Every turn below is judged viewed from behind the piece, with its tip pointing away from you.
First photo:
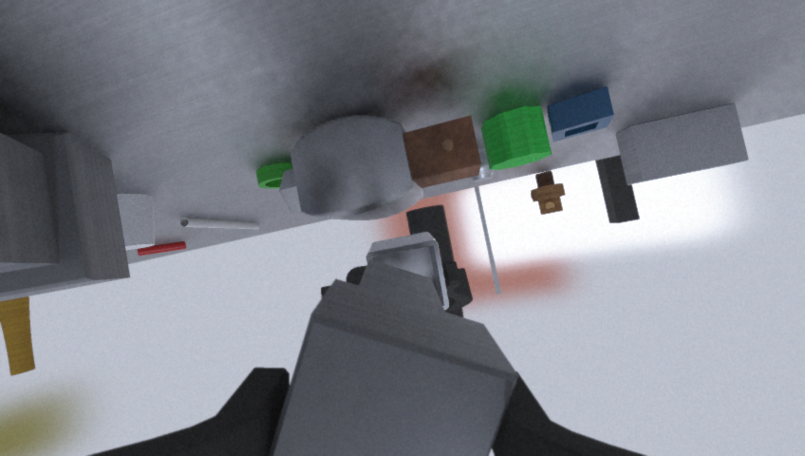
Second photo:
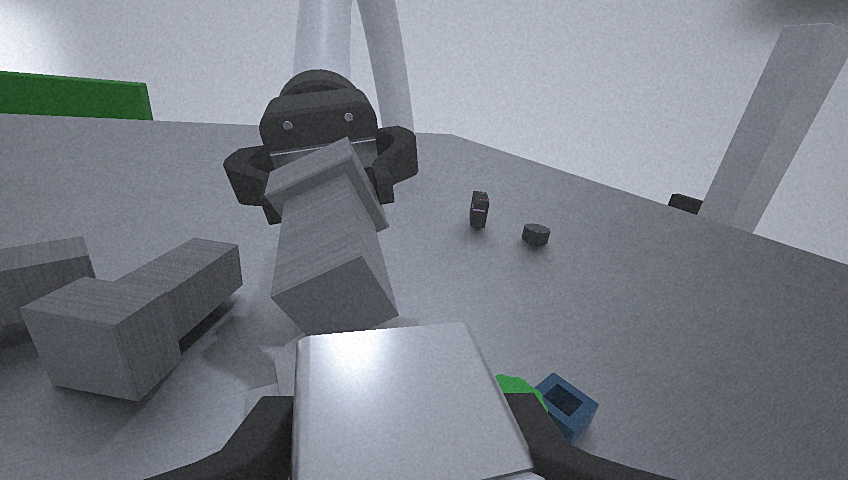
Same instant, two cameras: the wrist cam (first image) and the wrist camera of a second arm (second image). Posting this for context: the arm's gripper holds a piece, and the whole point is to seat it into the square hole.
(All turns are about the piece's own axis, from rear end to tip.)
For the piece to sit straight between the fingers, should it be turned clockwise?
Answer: No

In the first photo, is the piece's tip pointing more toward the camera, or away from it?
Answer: Away
